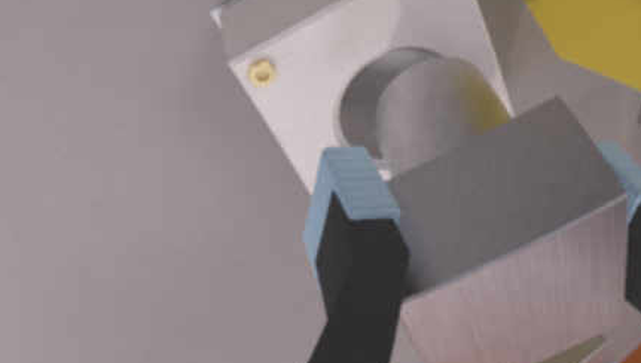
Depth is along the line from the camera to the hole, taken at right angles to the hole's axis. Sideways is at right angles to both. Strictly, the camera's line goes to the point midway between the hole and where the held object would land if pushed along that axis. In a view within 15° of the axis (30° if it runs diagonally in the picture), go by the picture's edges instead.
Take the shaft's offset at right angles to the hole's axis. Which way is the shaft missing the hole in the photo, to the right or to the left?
It's missing it to the right.
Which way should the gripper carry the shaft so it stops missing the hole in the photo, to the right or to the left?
It should carry it to the left.
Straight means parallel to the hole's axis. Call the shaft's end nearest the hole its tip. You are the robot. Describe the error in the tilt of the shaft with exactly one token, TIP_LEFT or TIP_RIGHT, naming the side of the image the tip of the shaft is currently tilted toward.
TIP_RIGHT
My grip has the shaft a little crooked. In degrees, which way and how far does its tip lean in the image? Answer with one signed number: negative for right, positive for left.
-3°
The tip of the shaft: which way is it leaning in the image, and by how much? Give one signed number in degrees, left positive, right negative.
-3°
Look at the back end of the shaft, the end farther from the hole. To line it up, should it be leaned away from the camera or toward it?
Toward it
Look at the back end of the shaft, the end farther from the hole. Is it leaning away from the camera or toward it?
Away
